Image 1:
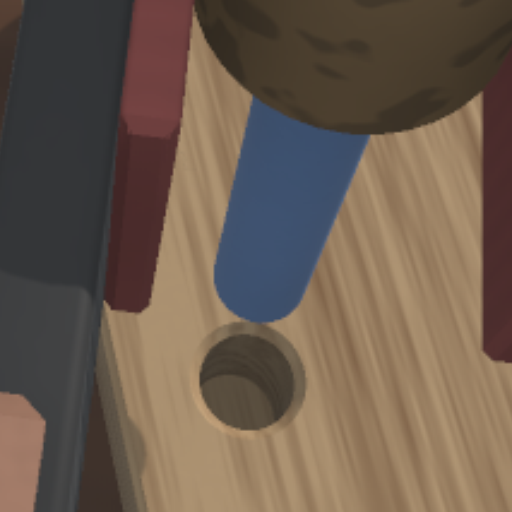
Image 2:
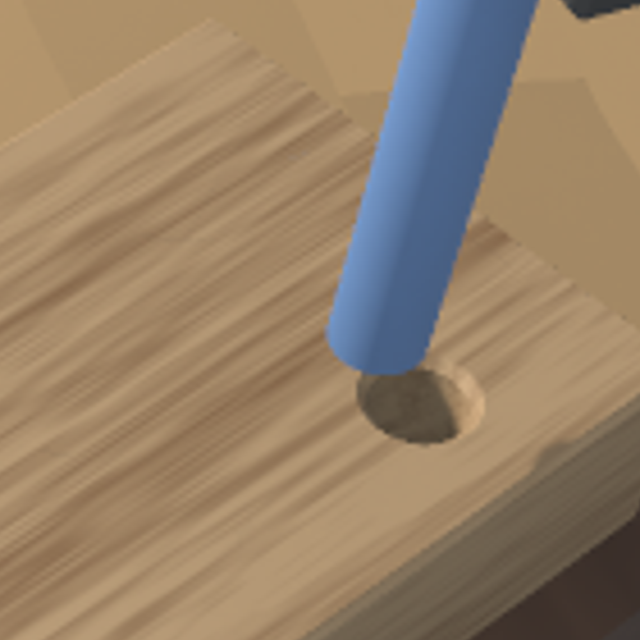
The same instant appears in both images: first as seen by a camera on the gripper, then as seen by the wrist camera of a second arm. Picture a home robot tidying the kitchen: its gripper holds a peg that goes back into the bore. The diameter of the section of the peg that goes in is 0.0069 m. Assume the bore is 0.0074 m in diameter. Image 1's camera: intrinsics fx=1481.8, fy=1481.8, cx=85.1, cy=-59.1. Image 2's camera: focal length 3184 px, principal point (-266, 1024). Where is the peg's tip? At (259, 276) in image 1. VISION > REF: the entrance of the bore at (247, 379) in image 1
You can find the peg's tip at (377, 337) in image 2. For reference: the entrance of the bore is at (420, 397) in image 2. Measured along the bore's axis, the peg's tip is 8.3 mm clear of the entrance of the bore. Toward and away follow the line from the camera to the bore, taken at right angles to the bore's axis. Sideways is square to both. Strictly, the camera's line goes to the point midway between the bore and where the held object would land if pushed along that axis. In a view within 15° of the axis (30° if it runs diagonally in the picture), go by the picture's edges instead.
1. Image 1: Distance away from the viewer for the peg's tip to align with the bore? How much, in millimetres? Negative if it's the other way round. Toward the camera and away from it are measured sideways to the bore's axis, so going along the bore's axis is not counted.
-5
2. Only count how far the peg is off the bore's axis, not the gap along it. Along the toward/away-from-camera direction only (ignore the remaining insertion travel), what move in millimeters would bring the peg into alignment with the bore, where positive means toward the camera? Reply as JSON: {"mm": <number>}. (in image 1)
{"mm": 5}
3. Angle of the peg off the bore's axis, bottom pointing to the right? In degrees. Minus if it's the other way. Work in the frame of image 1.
1
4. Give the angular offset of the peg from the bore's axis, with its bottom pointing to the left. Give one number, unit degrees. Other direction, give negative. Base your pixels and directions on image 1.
-1
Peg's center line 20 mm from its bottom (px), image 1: (290, 179)
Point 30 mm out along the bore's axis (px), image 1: (301, 256)
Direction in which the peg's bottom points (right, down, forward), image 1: [0.00, 0.50, 0.86]
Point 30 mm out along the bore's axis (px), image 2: (521, 61)
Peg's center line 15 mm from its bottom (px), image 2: (426, 172)
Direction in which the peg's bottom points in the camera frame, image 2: [-0.04, 0.52, 0.85]
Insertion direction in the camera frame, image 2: [-0.03, 0.54, 0.84]
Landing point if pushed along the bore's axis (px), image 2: (354, 422)
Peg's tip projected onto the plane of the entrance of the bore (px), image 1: (247, 308)
